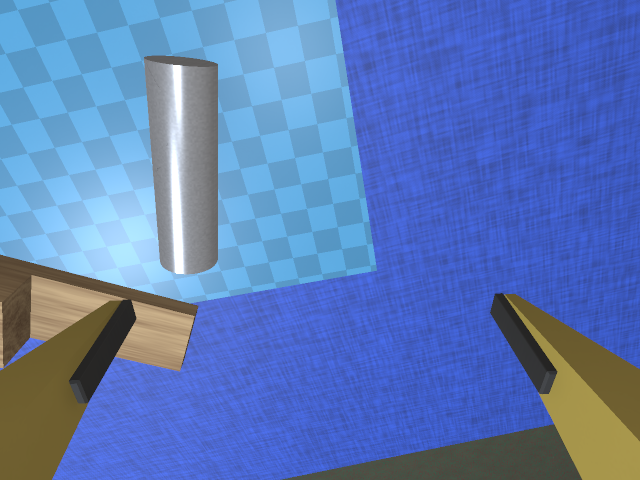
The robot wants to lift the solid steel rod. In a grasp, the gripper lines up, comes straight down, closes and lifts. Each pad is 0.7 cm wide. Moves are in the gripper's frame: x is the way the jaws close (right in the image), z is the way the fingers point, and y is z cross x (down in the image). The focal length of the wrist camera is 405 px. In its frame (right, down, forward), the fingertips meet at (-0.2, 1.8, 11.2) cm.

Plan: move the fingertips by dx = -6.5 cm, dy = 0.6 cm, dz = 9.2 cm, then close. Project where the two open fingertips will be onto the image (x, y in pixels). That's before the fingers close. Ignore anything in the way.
(74, 198) and (281, 196)

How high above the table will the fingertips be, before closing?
2.6 cm

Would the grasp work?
No
